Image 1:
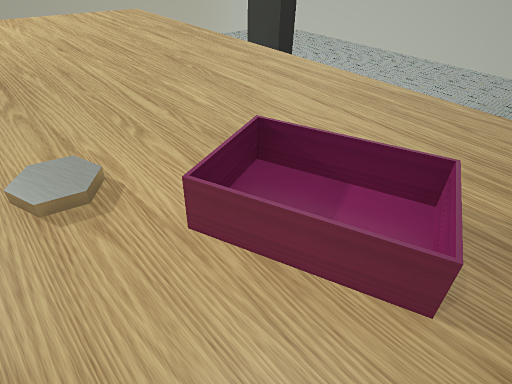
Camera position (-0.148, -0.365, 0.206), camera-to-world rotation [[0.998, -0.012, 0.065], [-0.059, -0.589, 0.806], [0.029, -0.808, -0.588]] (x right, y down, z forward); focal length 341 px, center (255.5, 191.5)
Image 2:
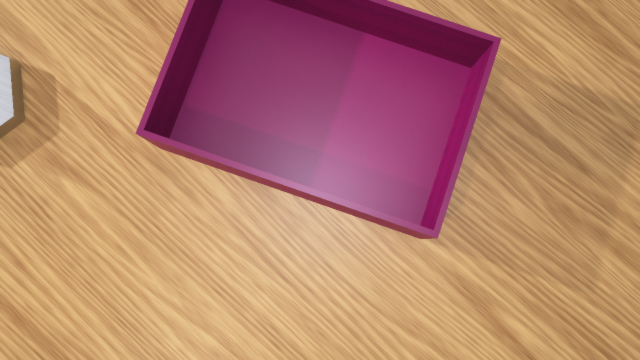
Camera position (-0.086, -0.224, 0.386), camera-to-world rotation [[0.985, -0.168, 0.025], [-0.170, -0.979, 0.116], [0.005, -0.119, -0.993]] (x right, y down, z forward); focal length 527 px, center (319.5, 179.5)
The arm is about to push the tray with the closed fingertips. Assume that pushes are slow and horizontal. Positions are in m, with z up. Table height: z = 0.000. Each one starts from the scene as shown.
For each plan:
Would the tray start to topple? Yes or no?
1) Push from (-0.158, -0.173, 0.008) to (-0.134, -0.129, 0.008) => No
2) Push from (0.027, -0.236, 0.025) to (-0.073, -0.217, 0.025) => No
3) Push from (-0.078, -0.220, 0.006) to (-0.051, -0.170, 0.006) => No
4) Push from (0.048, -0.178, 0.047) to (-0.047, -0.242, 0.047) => No
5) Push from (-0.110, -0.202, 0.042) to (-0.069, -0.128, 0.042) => No
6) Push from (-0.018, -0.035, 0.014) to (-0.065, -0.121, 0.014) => No
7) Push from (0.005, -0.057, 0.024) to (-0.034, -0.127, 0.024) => No
